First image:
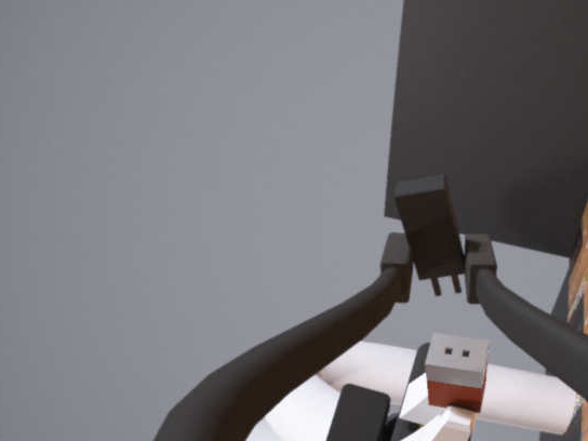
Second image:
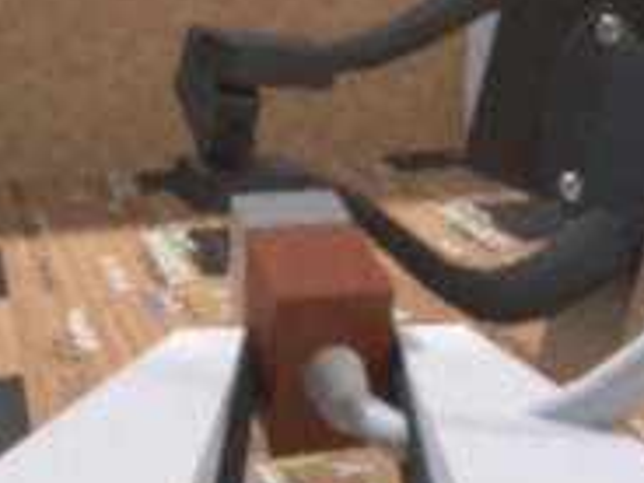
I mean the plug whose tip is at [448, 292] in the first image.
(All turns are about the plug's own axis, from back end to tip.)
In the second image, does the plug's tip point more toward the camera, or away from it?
Toward
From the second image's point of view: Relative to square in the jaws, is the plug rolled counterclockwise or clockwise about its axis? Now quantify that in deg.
Counterclockwise, 1 degree
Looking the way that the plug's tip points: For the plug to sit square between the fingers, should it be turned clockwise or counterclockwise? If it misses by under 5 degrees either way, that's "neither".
neither
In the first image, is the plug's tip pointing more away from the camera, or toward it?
Away
